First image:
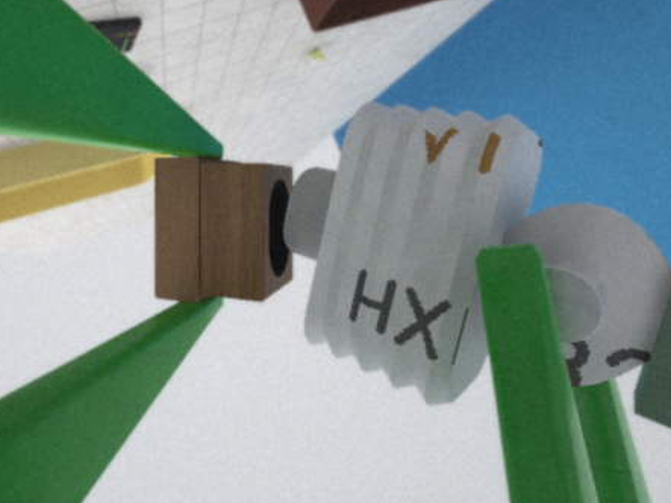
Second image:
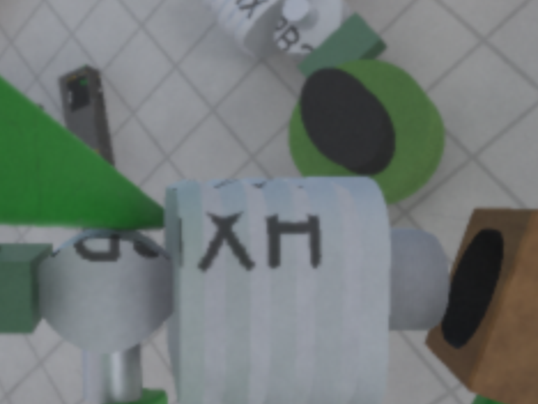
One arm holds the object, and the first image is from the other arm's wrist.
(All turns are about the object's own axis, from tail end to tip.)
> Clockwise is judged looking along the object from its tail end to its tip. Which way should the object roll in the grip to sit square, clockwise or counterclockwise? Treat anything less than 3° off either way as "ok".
counterclockwise
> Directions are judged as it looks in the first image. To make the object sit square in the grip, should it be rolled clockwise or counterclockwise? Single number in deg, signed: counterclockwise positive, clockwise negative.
+5.9
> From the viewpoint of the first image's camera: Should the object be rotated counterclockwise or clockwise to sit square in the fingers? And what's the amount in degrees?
counterclockwise, 5.9°
